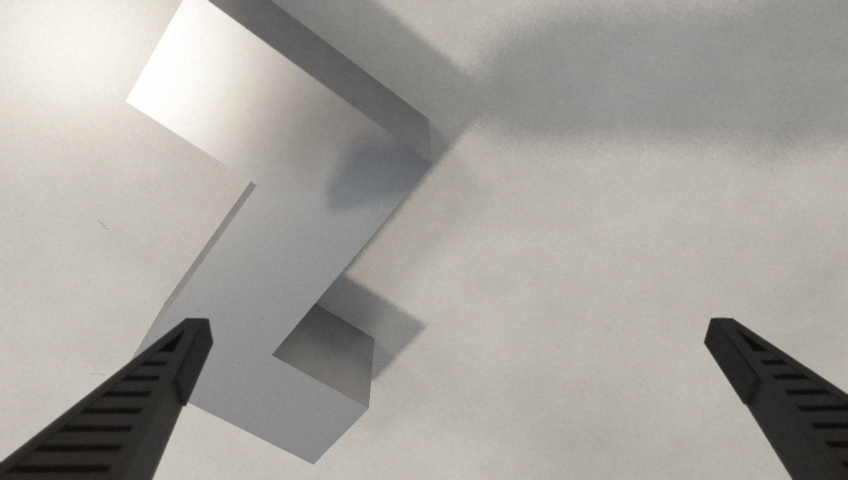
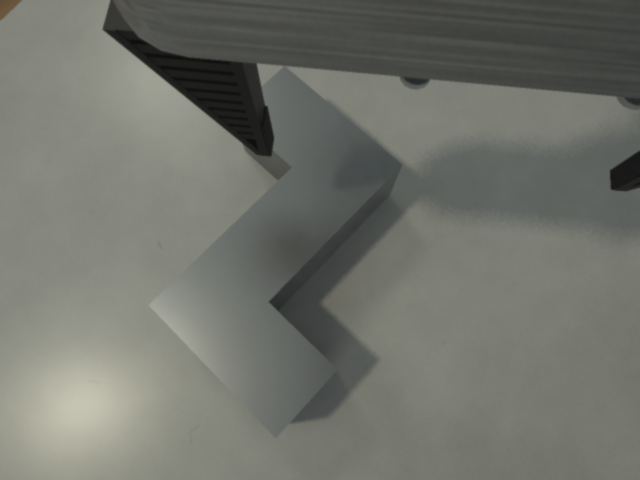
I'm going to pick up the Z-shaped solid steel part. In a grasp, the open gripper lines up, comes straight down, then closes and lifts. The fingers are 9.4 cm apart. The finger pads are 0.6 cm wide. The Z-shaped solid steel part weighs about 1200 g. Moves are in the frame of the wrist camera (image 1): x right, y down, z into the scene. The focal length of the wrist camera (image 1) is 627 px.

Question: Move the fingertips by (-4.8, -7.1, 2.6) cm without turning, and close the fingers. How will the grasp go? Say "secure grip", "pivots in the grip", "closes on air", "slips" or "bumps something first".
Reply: slips

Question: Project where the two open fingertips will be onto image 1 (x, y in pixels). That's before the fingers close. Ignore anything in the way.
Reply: (39, 2) and (448, 7)

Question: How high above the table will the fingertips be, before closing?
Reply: 1.4 cm

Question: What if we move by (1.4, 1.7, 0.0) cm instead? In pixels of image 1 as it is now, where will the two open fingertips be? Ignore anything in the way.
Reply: (286, 423) and (779, 421)

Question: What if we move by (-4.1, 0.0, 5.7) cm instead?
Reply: (135, 300) and (471, 301)

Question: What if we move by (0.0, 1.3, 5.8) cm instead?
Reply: (281, 346) and (614, 345)

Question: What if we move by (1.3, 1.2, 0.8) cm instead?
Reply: (288, 383) and (752, 381)

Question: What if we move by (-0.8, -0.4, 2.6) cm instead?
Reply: (216, 296) and (623, 296)

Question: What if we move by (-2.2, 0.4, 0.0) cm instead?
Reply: (93, 353) and (591, 352)

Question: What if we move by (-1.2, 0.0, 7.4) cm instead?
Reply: (255, 295) and (561, 295)

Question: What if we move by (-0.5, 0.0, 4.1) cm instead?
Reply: (245, 307) and (614, 307)
